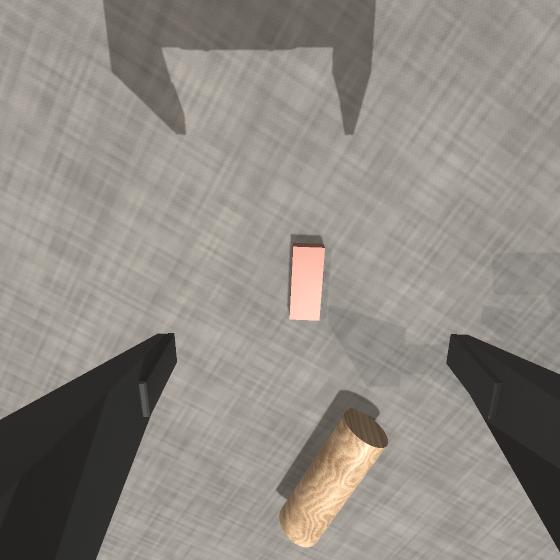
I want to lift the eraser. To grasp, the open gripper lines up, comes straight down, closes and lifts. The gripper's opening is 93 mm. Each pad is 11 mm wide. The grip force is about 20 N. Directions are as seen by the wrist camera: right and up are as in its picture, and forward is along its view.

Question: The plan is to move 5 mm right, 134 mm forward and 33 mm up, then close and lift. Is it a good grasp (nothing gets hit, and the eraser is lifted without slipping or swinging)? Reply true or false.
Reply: true

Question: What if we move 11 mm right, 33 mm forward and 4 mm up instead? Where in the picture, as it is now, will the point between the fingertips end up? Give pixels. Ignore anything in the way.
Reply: (330, 324)

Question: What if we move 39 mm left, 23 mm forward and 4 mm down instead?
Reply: (208, 347)
